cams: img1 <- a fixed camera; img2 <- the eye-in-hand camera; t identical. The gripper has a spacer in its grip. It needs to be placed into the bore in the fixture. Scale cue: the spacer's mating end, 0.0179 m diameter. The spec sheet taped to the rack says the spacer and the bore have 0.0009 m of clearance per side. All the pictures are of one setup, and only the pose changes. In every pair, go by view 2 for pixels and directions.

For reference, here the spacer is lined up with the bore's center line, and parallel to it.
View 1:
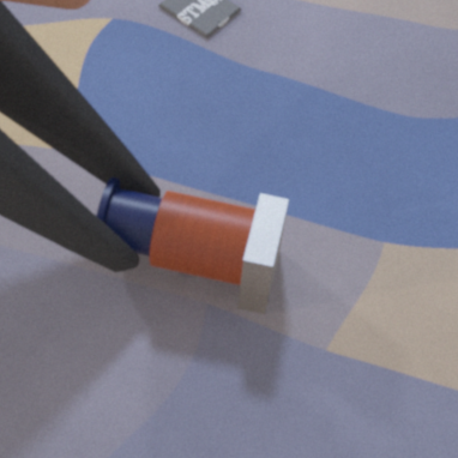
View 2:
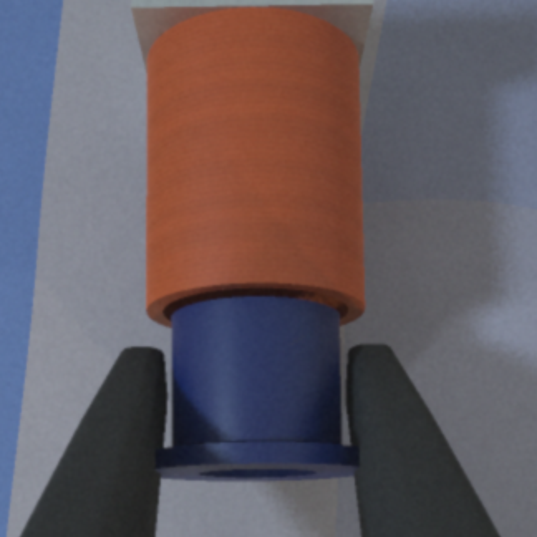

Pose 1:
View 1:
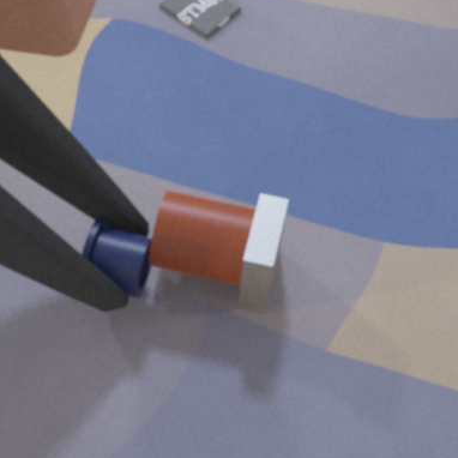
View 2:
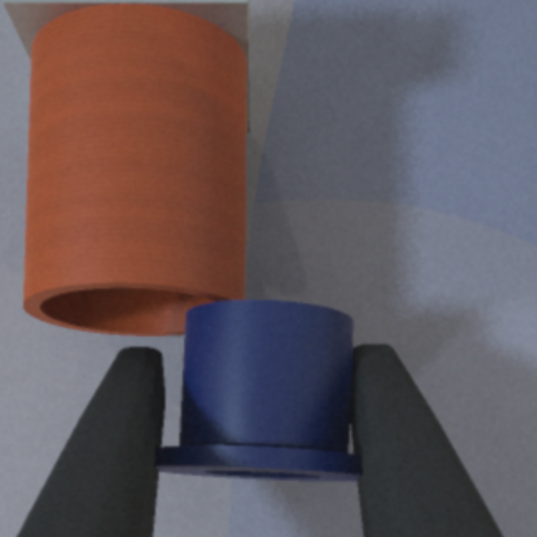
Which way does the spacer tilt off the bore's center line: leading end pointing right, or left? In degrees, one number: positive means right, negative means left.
2

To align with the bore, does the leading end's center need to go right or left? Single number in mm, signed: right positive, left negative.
-14.3
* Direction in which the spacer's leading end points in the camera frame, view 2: [0.05, -1.00, 0.08]

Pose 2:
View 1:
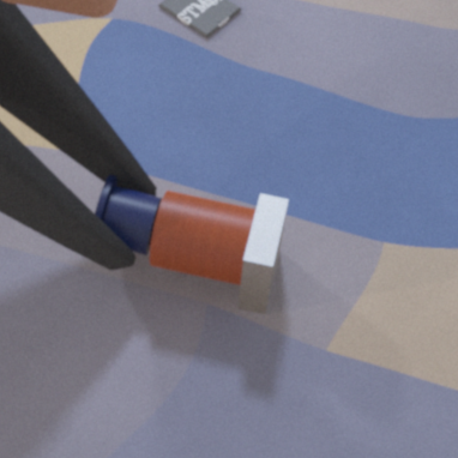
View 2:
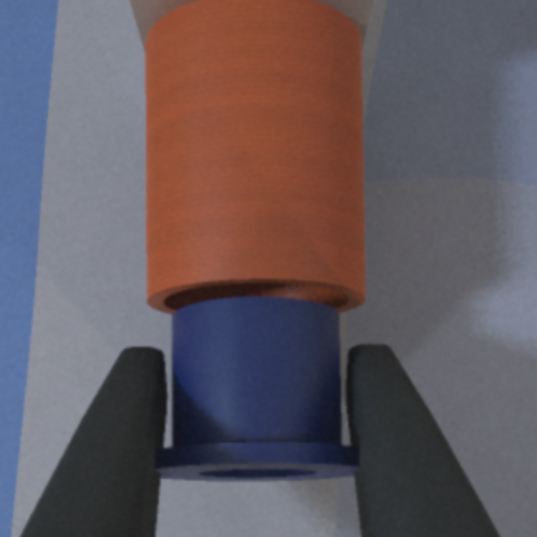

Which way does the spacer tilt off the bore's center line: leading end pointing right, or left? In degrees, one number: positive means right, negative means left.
0

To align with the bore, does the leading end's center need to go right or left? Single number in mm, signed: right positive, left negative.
0.1
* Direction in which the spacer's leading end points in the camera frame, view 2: [-0.01, -0.99, 0.11]

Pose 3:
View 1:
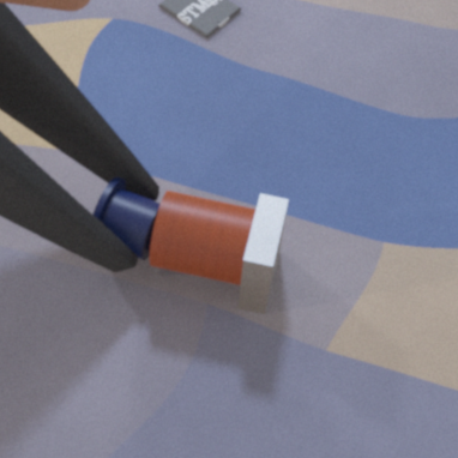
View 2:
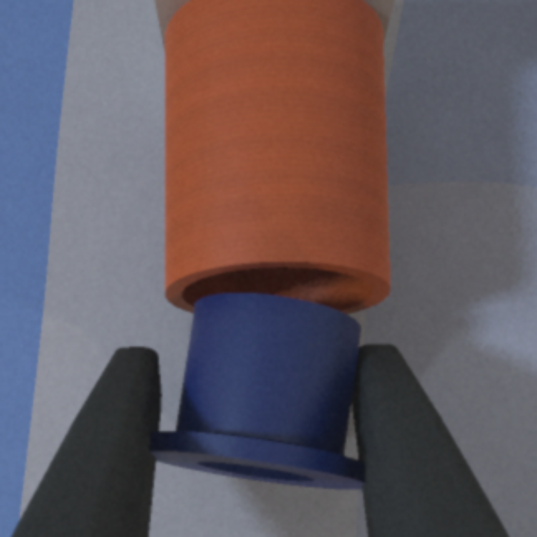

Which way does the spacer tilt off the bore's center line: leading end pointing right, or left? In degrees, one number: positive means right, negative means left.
9

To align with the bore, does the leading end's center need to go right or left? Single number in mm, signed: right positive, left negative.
0.0
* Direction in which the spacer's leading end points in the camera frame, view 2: [0.14, -0.98, 0.12]

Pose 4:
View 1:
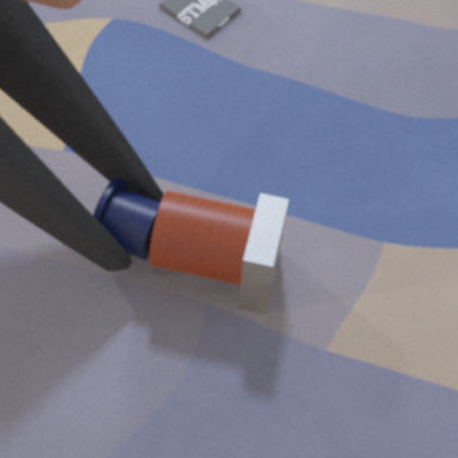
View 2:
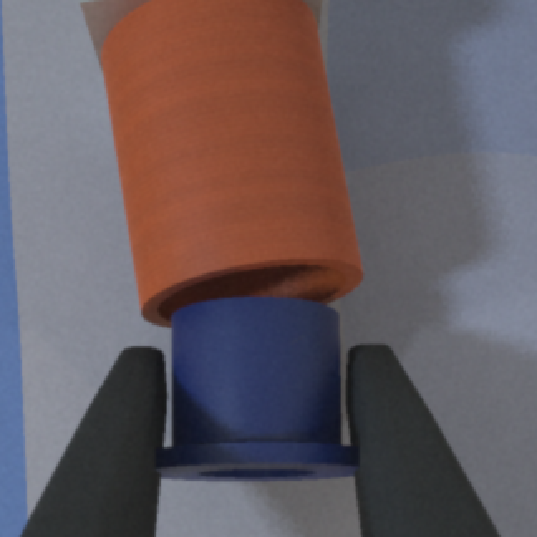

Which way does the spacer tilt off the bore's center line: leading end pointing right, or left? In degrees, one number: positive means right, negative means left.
9
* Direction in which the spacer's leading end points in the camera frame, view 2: [-0.01, -0.99, 0.11]

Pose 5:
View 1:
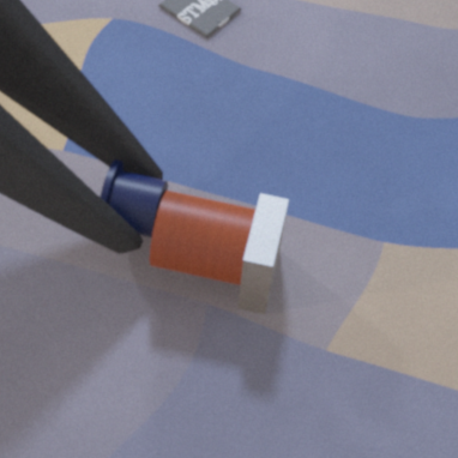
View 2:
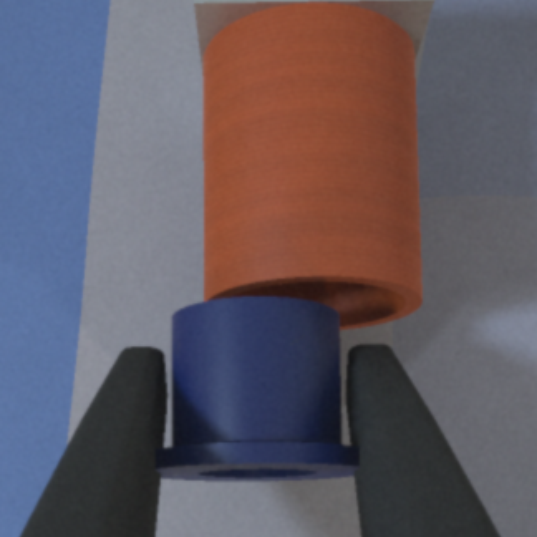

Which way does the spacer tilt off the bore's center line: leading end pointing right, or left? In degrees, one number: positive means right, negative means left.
0

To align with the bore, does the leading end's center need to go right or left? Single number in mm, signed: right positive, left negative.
6.1
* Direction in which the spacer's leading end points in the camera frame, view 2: [-0.01, -0.99, 0.11]
